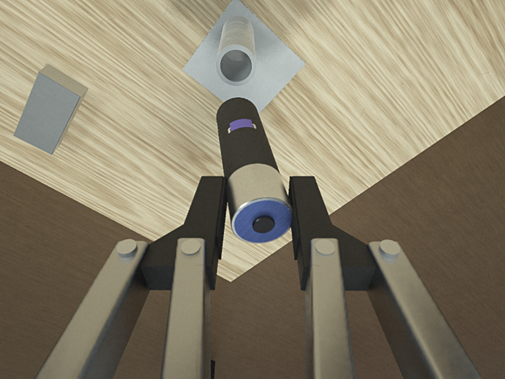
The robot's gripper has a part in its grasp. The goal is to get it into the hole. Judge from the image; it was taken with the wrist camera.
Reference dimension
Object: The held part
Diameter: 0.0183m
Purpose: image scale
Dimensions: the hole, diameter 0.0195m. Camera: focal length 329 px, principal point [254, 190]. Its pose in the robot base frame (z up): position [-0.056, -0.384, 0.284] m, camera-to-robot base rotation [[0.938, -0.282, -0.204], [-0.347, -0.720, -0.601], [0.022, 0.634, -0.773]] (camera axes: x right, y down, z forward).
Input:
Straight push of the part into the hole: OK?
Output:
No. Tilt the part's tail end 7 degrees to the left, pivoting on its tip. Move the part 1.9 mm to the left and 3.5 mm away from the viewer. Then slide it straight in.
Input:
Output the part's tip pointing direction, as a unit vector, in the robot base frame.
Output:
[-0.12, 0.05, -0.99]
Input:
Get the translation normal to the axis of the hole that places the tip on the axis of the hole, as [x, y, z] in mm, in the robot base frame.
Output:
[-3.2, -2.4, 0.0]
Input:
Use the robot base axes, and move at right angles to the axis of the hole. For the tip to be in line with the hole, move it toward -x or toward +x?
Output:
-x
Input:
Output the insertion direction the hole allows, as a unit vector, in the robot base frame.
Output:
[0.00, 0.00, -1.00]
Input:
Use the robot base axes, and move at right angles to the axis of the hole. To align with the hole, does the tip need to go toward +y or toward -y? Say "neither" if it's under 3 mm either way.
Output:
neither
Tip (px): [237, 117]
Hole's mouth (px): [236, 66]
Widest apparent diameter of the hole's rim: 32 px
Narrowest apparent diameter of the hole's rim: 31 px
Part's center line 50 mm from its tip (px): [255, 189]
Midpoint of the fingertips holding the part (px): [257, 187]
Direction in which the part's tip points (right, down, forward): [-0.15, -0.63, 0.76]
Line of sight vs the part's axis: 27 degrees
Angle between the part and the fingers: 9 degrees
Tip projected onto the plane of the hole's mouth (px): [239, 60]
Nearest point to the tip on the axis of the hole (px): [232, 124]
